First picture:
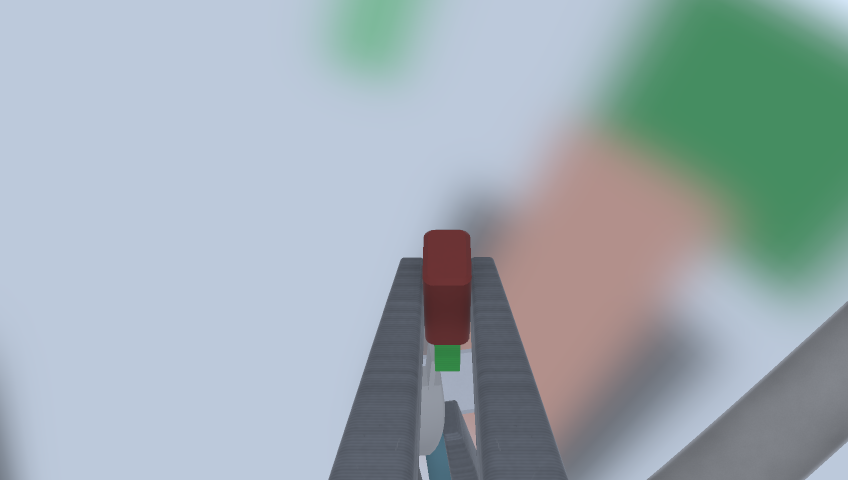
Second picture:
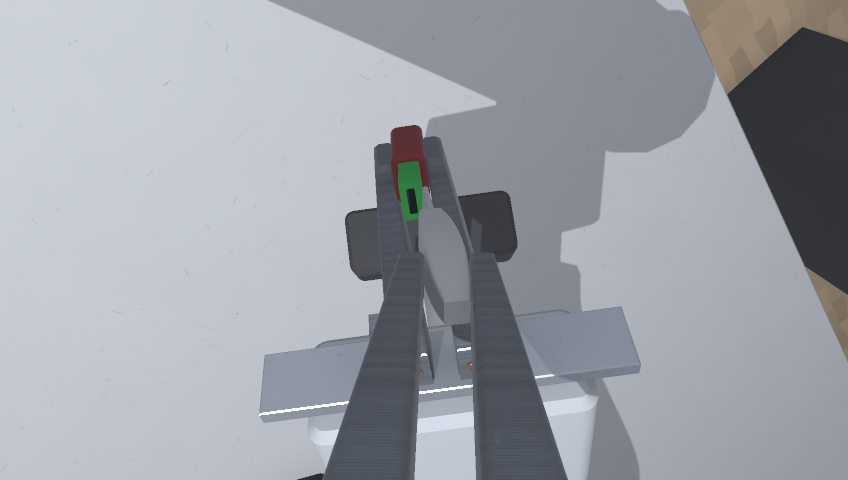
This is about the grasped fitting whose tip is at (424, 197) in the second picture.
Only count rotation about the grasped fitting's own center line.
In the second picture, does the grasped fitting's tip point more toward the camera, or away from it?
away
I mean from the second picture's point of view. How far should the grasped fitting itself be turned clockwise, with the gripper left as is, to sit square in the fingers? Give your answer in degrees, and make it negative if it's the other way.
0.0
